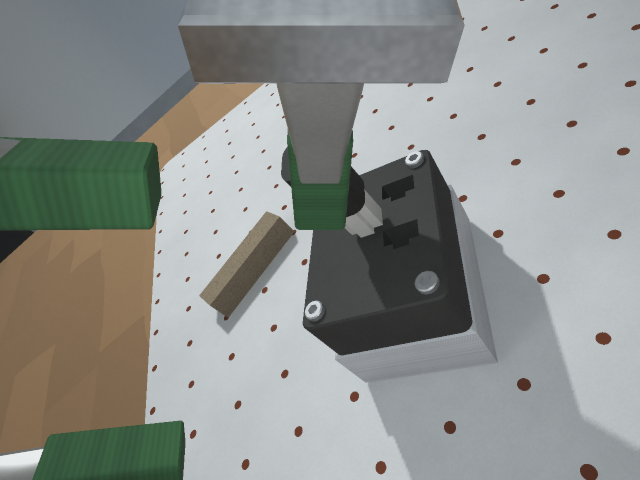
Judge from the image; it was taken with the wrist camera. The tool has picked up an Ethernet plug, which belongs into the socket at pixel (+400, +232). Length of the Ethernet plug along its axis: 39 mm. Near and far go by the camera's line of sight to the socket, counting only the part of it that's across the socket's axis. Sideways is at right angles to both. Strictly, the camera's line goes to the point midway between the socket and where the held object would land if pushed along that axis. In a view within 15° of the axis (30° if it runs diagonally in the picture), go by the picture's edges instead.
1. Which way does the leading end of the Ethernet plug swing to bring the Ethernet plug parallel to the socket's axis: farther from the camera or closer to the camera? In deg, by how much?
closer, 8°
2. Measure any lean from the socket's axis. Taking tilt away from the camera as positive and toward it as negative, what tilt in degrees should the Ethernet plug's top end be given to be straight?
+8°
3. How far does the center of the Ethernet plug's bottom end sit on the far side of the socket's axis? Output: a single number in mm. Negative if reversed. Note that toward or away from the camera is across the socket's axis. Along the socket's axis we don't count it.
11.4
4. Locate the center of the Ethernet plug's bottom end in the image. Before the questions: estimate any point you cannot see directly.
(366, 222)
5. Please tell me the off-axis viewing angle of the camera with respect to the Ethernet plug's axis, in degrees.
41°
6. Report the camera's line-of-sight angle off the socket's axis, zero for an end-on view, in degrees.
45°
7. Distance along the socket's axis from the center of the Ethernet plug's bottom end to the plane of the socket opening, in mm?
2.2 mm
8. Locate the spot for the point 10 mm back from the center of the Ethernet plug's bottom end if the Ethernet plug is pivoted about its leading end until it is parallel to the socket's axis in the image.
(352, 204)
